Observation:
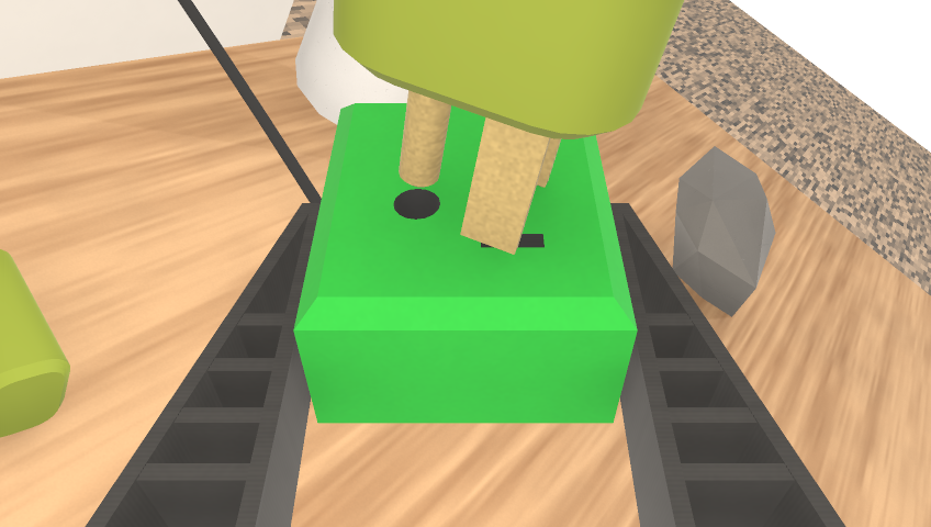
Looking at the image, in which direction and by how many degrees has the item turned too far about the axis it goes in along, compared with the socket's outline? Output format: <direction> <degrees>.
clockwise 19.9

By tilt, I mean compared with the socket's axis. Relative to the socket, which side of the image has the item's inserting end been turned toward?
Left
